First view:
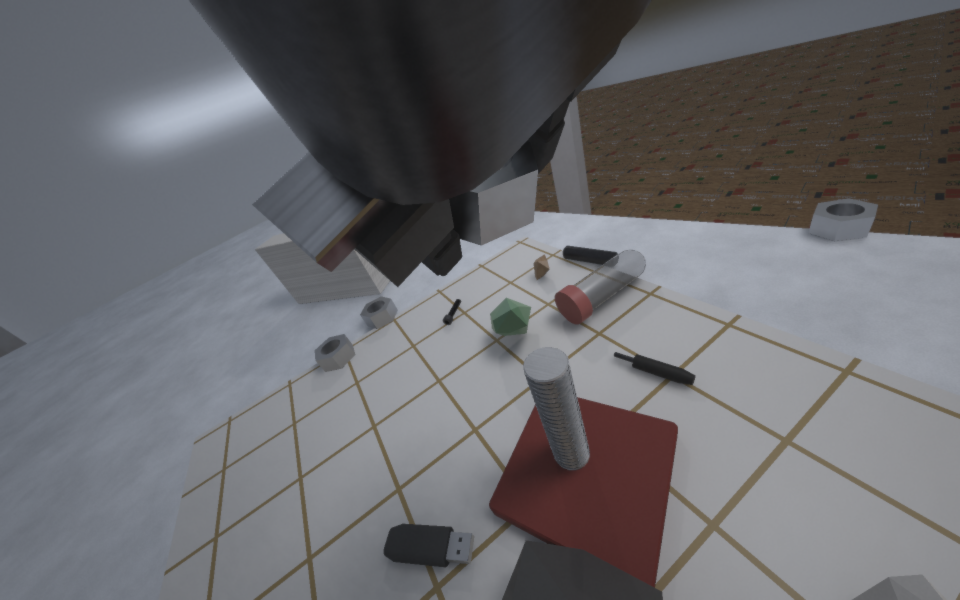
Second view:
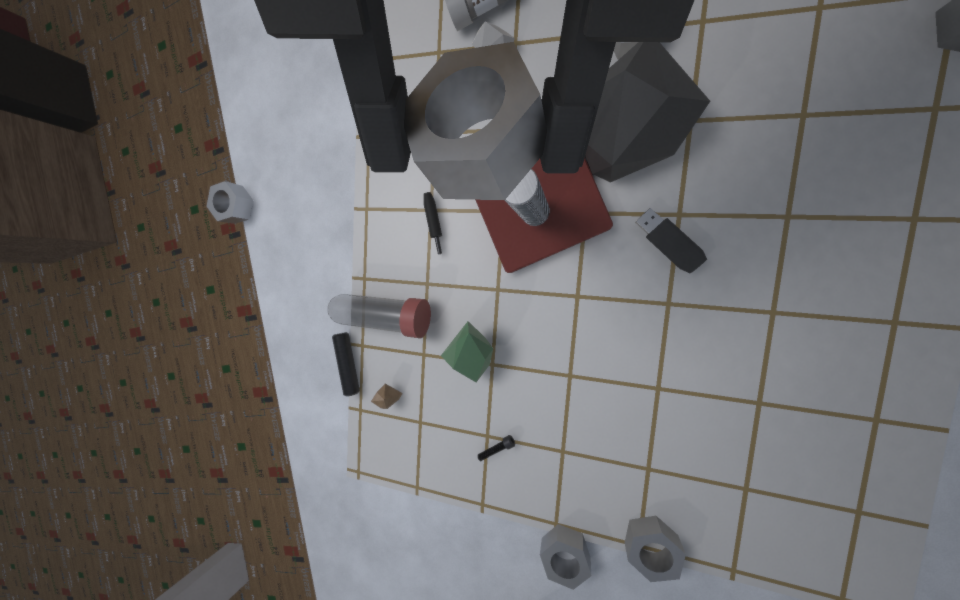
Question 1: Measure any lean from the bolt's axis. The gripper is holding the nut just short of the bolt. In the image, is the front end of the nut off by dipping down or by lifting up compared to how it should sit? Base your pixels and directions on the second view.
down

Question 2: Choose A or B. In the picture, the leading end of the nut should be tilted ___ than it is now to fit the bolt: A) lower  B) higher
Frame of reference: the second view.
B

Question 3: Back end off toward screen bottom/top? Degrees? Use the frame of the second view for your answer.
Toward screen top, 19°

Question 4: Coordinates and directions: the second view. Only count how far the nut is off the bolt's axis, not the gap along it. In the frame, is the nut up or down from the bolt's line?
It's down from the line in the frame.

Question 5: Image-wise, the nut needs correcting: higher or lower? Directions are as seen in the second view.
Higher

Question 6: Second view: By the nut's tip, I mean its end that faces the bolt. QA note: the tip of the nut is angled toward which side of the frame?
Right

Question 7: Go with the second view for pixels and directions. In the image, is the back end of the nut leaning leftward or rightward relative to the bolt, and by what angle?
Leftward, 4°

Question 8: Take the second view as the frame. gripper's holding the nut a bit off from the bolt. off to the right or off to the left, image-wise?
to the right

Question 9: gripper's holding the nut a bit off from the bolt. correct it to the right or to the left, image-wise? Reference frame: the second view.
to the left
